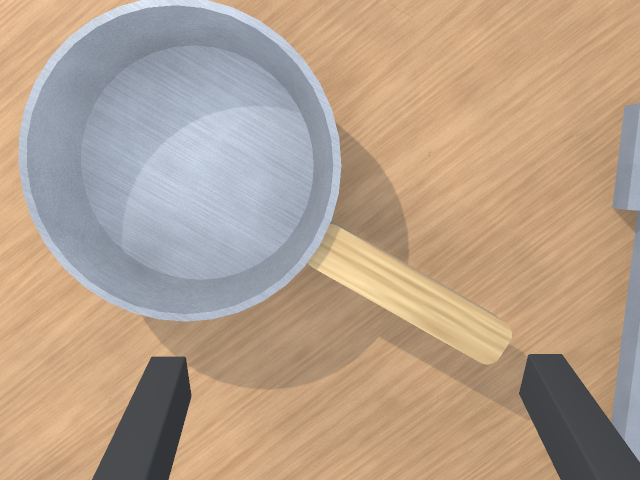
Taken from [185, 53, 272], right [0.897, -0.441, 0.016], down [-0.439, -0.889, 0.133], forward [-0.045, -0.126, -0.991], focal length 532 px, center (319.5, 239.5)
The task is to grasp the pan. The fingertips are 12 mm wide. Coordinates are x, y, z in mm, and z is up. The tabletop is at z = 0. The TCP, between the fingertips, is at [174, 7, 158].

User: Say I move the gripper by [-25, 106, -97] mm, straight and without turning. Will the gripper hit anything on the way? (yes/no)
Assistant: no

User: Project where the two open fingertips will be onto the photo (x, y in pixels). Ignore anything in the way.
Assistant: [56, 67] and [253, 68]

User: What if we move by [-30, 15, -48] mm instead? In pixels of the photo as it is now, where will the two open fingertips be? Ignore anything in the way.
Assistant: [114, 317] and [355, 315]

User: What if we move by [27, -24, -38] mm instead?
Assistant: [337, 357] and [587, 355]

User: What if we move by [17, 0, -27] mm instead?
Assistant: [267, 312] and [541, 310]

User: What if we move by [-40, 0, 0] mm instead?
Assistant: [33, 452] and [364, 449]
